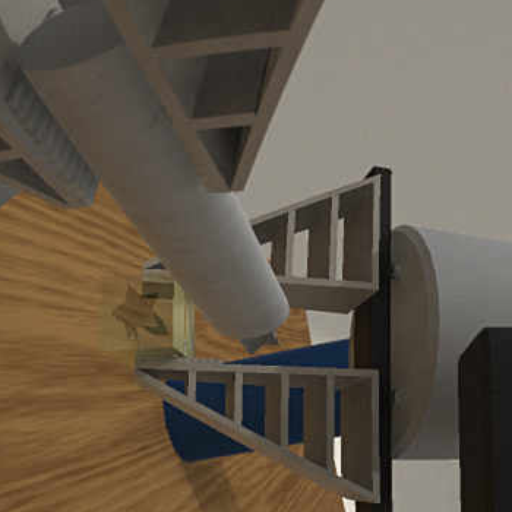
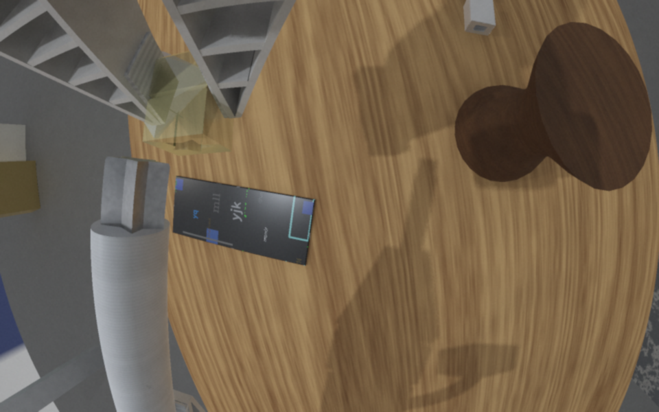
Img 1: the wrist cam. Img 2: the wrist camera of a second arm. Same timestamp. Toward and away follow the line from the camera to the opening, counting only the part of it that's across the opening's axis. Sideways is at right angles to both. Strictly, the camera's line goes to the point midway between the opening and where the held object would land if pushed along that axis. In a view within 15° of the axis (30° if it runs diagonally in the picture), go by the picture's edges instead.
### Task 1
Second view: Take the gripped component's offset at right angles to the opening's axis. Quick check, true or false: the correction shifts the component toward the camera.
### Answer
False
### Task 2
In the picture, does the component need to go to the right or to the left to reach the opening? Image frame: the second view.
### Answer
It needs to go to the right.
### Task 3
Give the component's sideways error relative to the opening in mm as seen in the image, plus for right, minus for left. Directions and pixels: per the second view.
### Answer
-10.1 mm
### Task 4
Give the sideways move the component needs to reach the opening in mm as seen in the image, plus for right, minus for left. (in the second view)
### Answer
+10.1 mm
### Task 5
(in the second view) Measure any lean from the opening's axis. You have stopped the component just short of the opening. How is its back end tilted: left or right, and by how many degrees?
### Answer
Left, 5°
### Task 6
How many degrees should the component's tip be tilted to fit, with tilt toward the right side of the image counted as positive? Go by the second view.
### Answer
-5°
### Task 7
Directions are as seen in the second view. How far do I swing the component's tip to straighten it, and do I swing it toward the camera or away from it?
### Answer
14°, away from the camera
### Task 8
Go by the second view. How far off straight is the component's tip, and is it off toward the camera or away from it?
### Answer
14°, toward the camera
